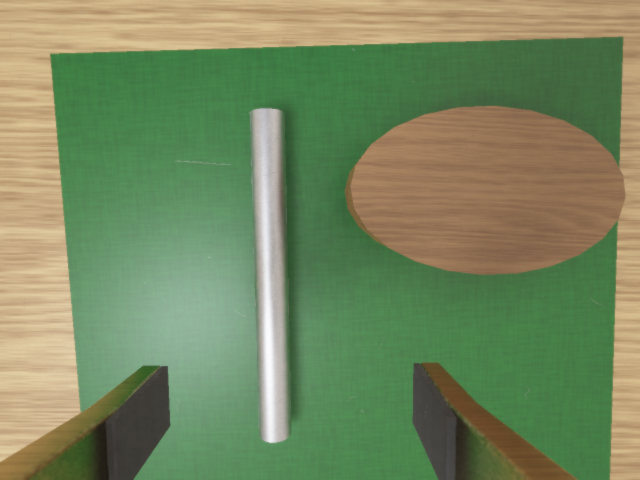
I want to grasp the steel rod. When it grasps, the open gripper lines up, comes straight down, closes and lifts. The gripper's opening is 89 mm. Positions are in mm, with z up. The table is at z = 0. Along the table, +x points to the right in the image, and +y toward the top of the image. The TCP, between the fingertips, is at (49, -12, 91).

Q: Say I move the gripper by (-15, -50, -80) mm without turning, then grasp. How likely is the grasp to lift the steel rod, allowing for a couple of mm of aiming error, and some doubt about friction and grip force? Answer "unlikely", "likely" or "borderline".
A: borderline

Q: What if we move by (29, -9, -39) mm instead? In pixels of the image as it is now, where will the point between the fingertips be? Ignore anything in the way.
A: (358, 371)

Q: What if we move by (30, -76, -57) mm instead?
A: (355, 477)

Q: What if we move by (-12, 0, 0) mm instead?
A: (259, 394)

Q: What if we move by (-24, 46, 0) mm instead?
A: (224, 269)
